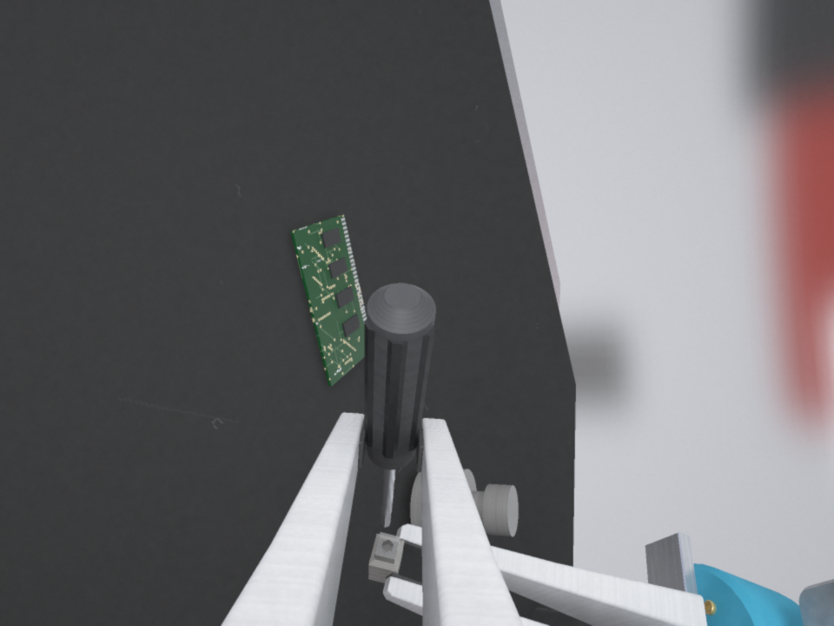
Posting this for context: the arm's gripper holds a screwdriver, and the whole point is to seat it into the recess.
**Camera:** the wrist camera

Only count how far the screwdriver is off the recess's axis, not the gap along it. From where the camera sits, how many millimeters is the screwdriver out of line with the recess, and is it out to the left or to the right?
1.2 mm, to the left

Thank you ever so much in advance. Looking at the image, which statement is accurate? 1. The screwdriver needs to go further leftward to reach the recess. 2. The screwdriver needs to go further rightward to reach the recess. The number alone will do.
2

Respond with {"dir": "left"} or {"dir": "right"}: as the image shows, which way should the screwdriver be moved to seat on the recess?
{"dir": "right"}

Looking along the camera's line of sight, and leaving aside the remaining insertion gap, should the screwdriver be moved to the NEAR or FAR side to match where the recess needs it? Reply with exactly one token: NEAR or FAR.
NEAR

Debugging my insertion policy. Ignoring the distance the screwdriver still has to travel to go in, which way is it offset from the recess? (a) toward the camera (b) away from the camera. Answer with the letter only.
b

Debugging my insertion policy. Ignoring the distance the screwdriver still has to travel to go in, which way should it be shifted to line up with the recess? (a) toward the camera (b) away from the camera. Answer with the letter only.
a
